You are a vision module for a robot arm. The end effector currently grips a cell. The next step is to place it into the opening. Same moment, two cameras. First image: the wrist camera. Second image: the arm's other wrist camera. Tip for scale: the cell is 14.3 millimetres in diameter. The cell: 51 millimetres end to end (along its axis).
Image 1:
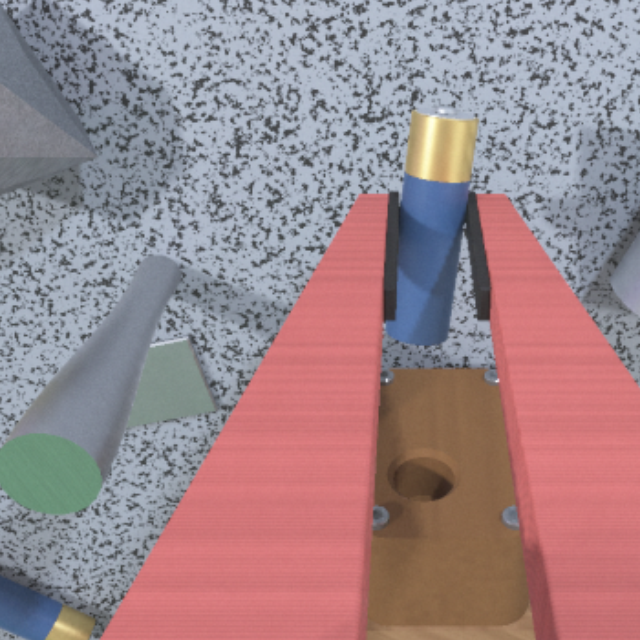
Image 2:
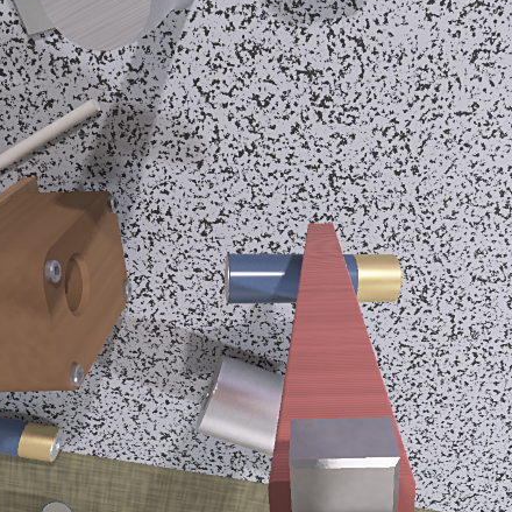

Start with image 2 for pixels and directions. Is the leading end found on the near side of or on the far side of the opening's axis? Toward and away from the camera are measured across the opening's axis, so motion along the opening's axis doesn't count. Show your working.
Image 2: leading end at (226, 278), opening at (77, 284)
Image 1: leading end at (416, 333), opening at (424, 473)
Let g be the gap along the axis, d the offset away from image 2's camera, and s the offset downward in image 2
s ≈ -0.5 mm
In image 2 it looks 39.5 mm out along the axis: 0.93 g + 0.36 d = 39.5
In image 1 it looks -1.9 mm across the axis (right is positive): 0.42 d + 0.91 s = -1.9
Solving: g = 43.8 mm, d = -3.4 mm
Answer: near side
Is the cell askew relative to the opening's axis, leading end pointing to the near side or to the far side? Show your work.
If it were straight, the cell would be seen about 82° from end-on
It's seen about 95° from end-on
Its back end leans 95 - 82 = 13° to the far side, so its leading end points to the near side
Answer: near side
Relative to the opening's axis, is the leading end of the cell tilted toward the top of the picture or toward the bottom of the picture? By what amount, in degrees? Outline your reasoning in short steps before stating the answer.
Leading end at (226, 278)
50 mm back along its center line: (393, 278)
If it were straight, that would be at (403, 273)
The difference has a component of 4.1 px toward the bottom of the picture
At about 3.44 px/mm, that's 4.1 / 3.44 = 1.2 mm
Its back end leans asin(1.2 / 50) = 1° that way, so its leading end points toward the top of the picture
Answer: 1° up
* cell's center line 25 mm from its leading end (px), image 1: (430, 227)
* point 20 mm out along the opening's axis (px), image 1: (424, 409)
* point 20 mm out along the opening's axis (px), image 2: (146, 282)
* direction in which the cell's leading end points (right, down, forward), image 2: [-0.98, 0.00, -0.22]
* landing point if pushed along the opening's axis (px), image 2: (73, 282)
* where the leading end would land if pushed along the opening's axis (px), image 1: (416, 482)
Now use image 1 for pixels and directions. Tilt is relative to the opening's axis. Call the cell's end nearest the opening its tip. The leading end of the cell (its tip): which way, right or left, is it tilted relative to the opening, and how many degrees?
Left, 7°
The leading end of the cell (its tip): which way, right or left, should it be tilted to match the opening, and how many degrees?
Right, 7°
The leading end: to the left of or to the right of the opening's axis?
left
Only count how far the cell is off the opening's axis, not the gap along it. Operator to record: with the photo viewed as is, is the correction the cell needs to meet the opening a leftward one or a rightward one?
Rightward
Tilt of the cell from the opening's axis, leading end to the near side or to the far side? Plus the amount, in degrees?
12° to the near side
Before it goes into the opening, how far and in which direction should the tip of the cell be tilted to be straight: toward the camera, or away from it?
12° away from the camera
